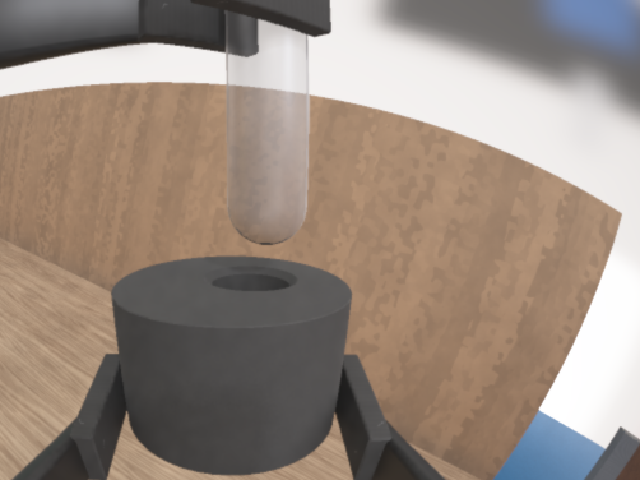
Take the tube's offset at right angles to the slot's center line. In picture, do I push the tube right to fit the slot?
No
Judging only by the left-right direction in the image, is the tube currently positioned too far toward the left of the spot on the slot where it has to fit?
No
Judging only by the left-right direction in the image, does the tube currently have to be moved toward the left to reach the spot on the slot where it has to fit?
Yes
